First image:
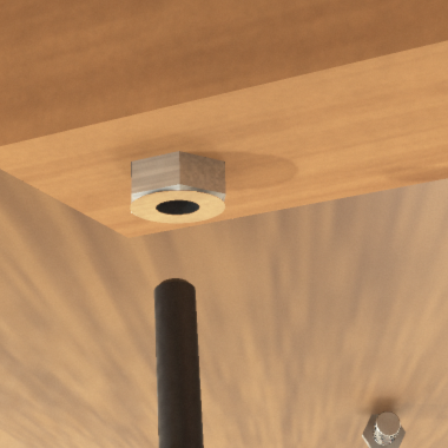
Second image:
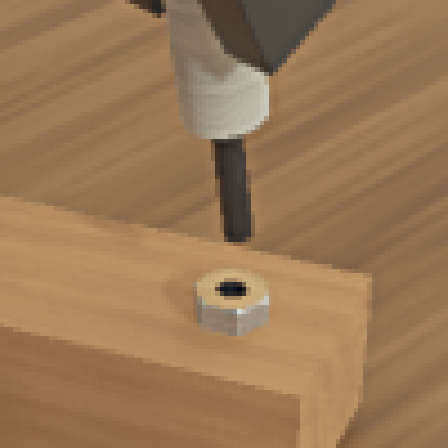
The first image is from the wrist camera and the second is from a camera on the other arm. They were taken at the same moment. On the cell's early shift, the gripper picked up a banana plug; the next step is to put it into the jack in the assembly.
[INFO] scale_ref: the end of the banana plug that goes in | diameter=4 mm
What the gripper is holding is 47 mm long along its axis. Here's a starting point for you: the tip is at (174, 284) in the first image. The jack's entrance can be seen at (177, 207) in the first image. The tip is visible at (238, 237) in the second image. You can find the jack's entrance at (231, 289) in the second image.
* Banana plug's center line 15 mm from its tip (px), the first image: (180, 439)
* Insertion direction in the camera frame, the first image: [-0.02, -0.90, 0.43]
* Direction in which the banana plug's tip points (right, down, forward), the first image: [-0.05, -0.82, 0.56]
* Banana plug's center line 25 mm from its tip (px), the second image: (218, 59)
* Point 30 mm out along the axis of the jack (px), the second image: (240, 71)
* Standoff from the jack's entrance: 7.7 mm
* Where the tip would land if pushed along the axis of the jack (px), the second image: (236, 289)
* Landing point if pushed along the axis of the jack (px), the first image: (173, 208)
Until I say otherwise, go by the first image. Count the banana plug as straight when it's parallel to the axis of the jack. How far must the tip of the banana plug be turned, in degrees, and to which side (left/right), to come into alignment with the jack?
2 degrees, right
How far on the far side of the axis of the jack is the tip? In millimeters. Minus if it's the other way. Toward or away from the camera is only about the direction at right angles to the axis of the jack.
+0.5
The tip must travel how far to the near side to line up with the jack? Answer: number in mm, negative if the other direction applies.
+0.5
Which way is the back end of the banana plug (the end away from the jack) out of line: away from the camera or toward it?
Toward it
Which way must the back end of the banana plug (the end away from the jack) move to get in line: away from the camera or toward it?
Away from the camera
